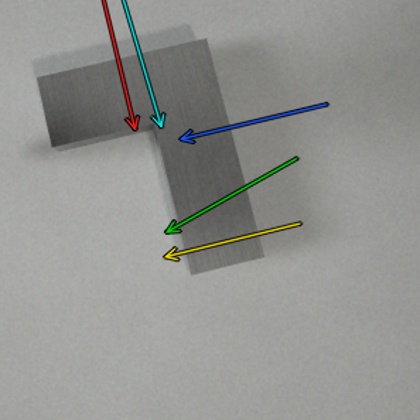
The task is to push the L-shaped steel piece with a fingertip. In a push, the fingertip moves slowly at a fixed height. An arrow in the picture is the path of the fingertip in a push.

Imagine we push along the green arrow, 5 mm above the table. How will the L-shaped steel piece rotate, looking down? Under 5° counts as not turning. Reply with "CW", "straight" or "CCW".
CW
